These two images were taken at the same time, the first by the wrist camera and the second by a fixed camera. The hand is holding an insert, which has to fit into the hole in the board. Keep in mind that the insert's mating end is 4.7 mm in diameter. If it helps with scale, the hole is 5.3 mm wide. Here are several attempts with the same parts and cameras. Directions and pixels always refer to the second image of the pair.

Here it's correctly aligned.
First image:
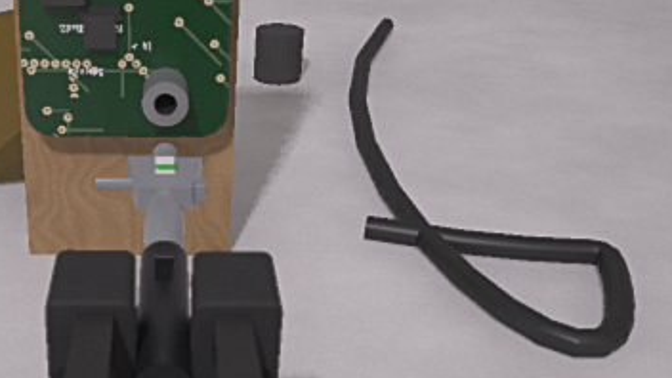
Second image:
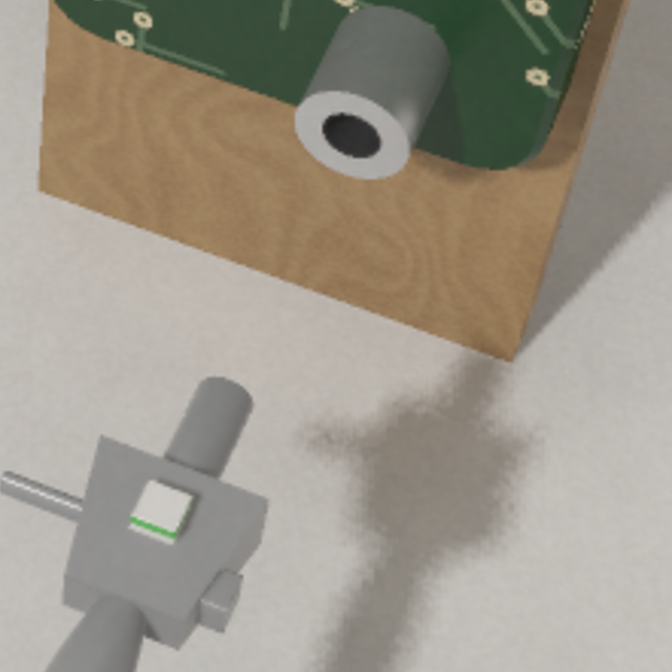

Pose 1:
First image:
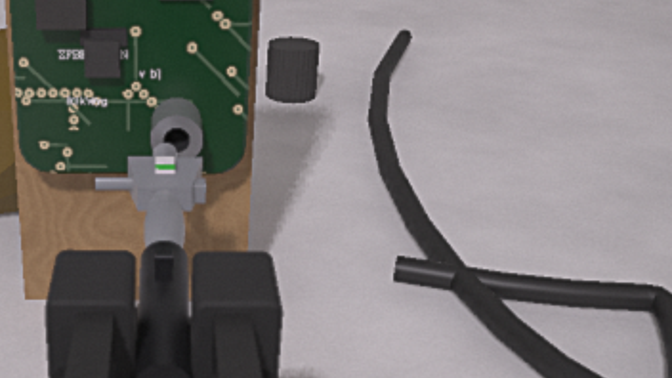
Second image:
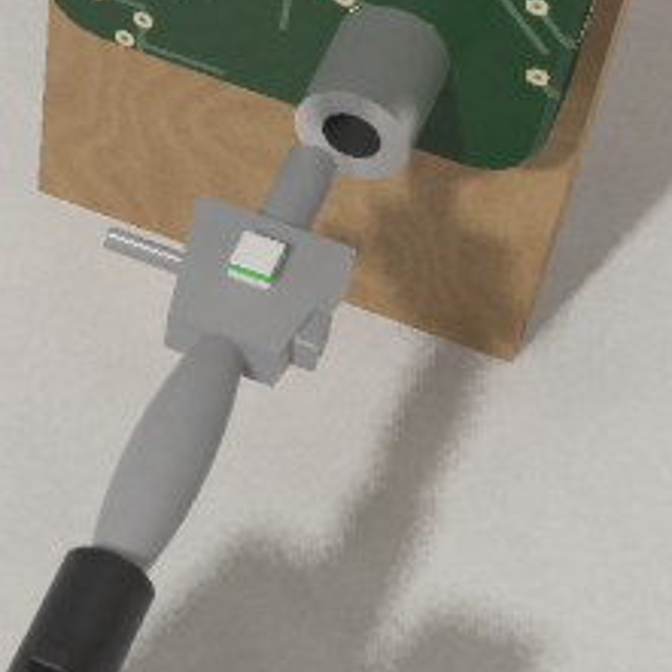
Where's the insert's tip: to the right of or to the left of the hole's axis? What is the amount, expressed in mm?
Left, 2 mm
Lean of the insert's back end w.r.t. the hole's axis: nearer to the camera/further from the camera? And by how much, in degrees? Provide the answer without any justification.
0°
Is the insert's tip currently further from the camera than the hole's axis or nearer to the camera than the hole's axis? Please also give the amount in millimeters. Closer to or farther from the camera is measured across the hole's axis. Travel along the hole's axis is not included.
Further, 2 mm
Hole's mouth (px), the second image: x=351, y=135

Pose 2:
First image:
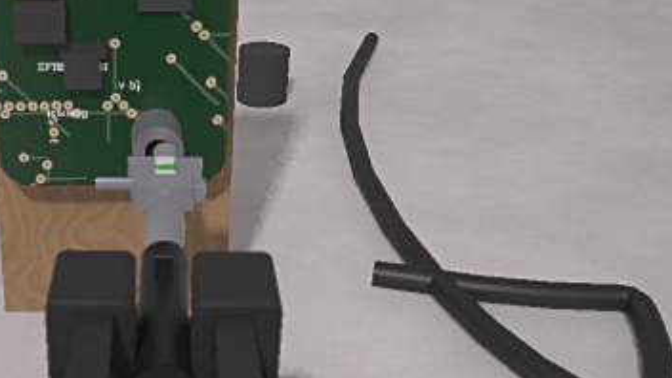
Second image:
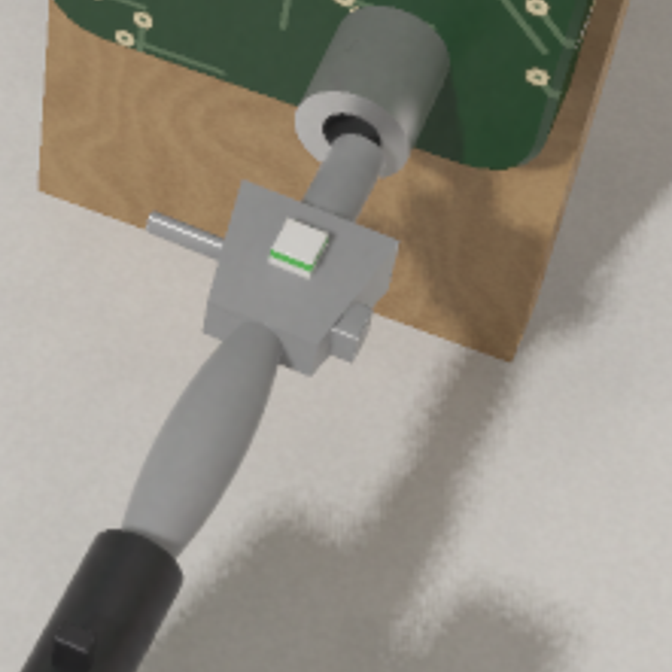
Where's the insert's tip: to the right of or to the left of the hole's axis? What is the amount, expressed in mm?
Right, 1 mm
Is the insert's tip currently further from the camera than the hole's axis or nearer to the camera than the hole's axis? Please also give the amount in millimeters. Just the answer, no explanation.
0 mm
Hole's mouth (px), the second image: x=351, y=135

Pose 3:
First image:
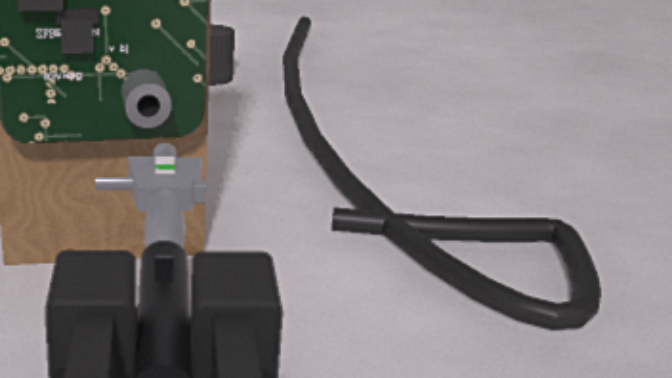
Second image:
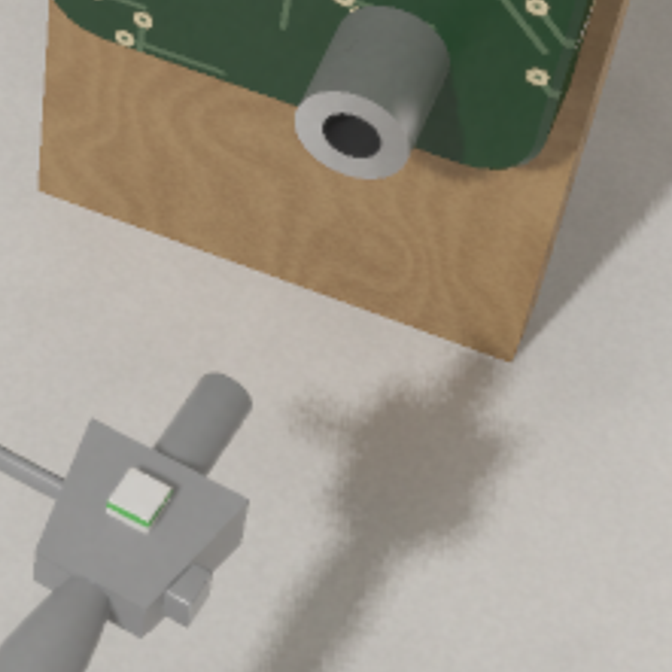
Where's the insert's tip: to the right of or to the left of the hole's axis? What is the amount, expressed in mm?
0 mm
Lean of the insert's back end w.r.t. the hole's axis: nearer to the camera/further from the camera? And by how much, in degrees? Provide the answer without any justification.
Further, 2°
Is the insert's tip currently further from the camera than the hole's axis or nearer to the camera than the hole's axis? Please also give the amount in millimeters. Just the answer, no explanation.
0 mm
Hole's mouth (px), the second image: x=351, y=135
